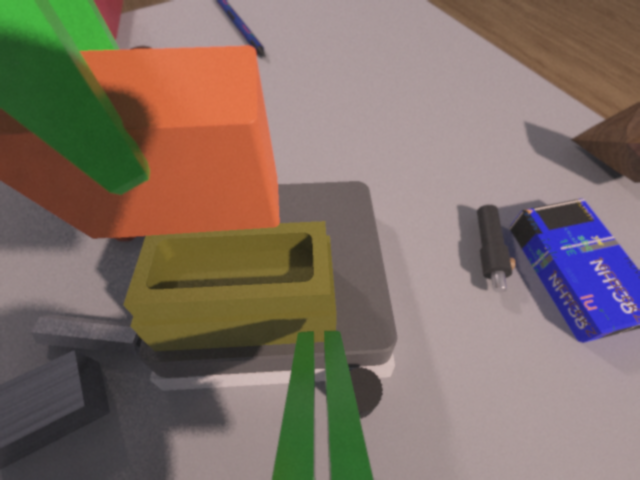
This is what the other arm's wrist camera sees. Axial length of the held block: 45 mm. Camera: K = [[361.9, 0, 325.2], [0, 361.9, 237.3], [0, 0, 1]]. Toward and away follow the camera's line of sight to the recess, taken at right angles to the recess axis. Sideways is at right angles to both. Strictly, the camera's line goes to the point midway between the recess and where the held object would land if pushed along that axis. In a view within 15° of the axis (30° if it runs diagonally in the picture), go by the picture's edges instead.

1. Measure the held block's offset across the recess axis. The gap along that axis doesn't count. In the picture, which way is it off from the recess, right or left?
left
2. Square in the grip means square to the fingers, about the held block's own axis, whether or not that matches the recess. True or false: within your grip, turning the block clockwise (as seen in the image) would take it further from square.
True
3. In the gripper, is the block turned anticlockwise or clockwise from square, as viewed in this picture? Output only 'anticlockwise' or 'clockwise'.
clockwise
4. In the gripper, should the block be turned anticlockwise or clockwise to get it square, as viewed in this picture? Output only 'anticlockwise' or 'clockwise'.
anticlockwise
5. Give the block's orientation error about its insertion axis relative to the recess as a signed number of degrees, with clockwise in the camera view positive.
-2°
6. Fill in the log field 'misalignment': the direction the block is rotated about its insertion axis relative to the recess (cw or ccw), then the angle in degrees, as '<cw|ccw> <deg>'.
ccw 2
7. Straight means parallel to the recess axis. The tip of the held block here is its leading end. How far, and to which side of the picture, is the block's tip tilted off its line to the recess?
6° to the right
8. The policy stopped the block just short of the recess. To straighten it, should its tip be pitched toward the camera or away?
Its tip should be pitched toward the camera.
